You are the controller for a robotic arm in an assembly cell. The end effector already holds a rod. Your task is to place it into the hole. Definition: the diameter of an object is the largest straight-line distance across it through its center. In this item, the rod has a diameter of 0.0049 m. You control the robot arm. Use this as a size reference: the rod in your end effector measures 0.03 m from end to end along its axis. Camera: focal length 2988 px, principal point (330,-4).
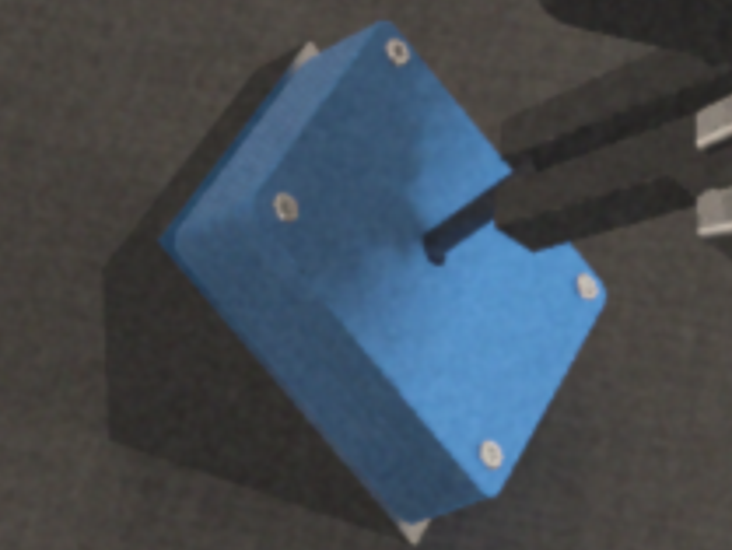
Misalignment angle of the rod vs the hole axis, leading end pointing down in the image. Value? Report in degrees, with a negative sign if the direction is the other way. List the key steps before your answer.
Leading end at (433,245)
20 mm back along its center line: (507,192)
If it were straight, that would be at (518,206)
The difference has a component of 17.5 px up in the image
At about 6.15 px/mm, that's 17.5 / 6.15 = 2.8 mm
Its back end leans asin(2.8 / 20) = 8° that way, so its leading end points down in the image
Final answer: 8

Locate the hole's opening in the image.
(435,251)

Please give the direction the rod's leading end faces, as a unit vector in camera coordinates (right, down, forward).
[-0.58, 0.48, 0.66]

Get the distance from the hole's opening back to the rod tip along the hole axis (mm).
0.5

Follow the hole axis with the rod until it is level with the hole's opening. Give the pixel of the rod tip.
(431,245)
